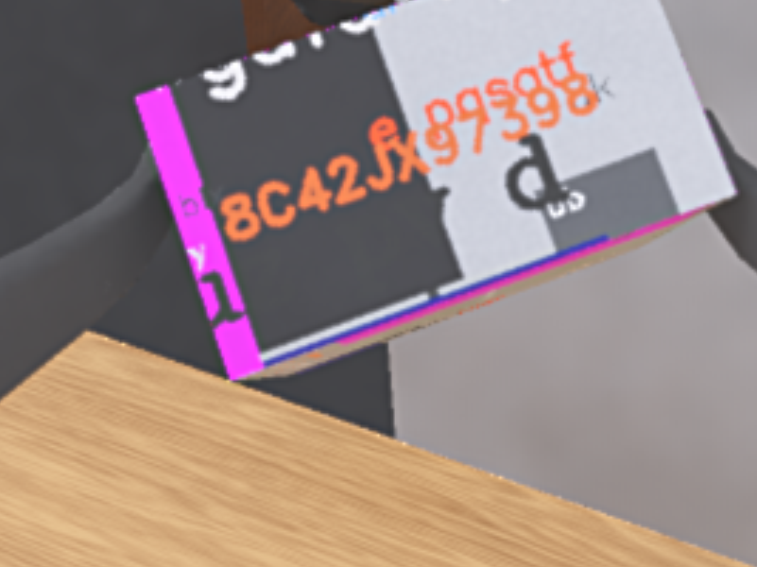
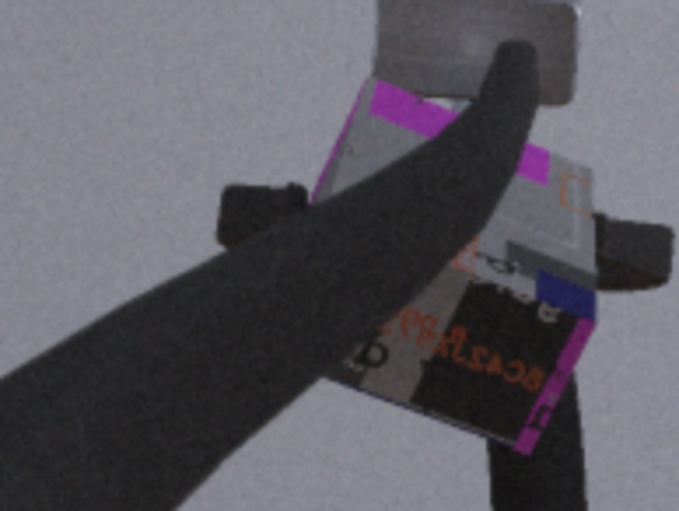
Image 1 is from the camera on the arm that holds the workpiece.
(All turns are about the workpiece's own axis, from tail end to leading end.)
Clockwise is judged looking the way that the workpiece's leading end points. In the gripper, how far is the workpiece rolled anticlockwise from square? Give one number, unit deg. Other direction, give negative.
18
